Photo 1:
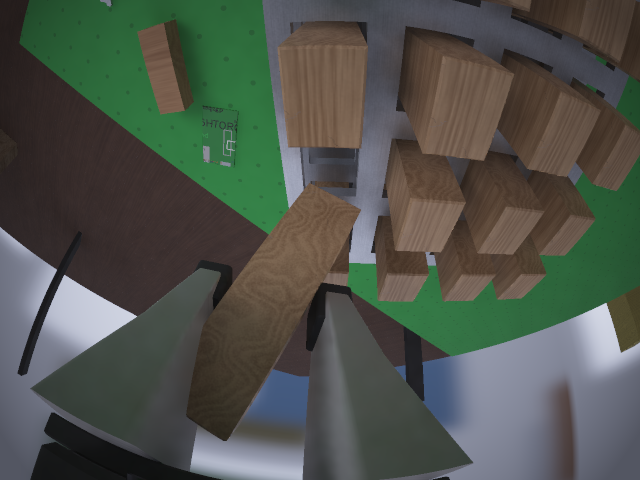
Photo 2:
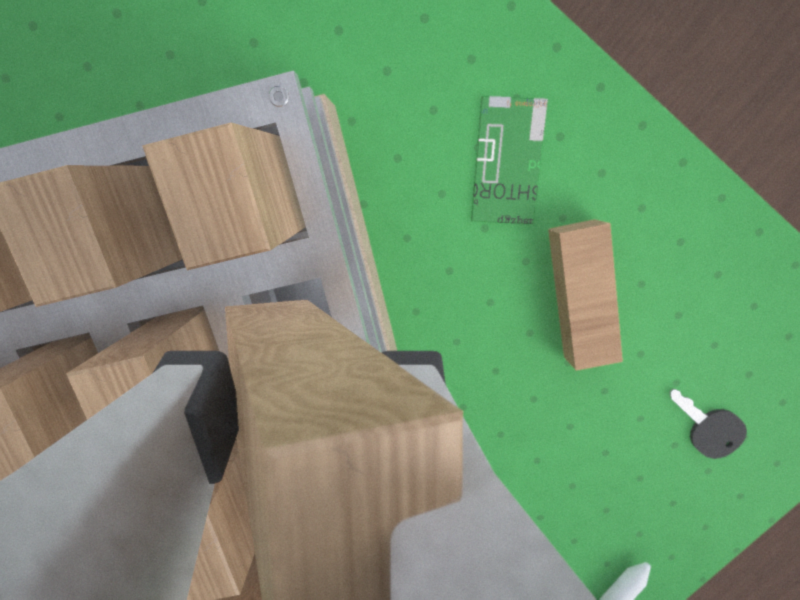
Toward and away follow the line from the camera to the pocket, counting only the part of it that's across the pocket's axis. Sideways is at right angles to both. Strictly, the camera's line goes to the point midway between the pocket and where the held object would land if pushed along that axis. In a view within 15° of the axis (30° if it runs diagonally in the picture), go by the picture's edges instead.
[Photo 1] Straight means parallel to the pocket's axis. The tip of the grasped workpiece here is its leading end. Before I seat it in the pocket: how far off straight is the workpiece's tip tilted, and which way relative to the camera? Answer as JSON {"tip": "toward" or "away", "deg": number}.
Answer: {"tip": "toward", "deg": 2.5}
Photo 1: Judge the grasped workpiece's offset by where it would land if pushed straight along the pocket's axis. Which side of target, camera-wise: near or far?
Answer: Far.
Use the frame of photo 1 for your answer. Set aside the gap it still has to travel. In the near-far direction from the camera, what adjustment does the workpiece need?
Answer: Move it nearer the camera.
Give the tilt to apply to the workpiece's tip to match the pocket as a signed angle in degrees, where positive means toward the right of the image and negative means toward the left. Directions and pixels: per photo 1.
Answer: -22.6°
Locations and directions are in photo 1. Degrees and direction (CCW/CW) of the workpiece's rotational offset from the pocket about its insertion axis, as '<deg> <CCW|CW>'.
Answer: 13.5 CW
